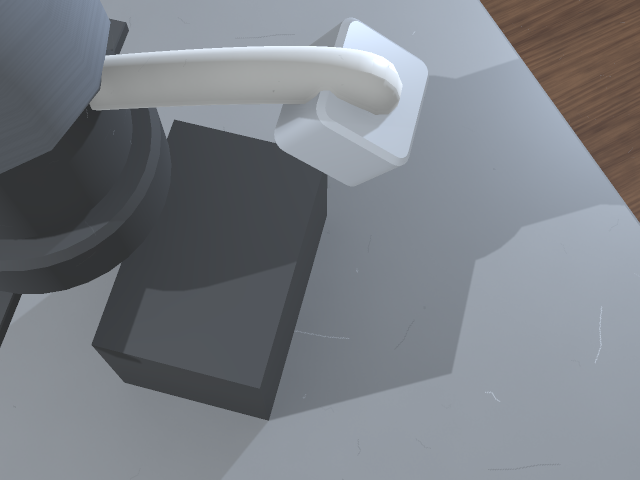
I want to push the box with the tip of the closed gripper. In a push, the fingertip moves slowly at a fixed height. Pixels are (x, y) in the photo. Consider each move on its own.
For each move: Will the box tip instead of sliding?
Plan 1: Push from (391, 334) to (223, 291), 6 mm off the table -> No
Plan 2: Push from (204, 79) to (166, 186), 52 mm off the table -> No
